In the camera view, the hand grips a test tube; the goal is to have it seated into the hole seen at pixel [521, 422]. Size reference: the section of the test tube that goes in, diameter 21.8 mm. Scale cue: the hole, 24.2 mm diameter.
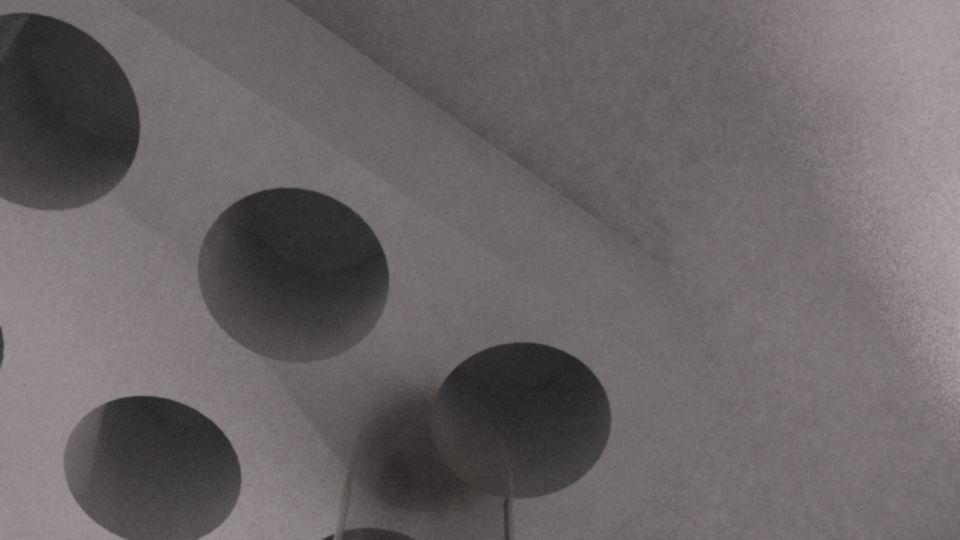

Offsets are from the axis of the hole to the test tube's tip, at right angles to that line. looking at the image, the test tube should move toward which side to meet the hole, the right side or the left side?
the right side

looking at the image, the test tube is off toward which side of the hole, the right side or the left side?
the left side

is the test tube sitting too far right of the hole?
no

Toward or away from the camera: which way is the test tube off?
Away from the camera

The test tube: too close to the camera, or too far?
Too far
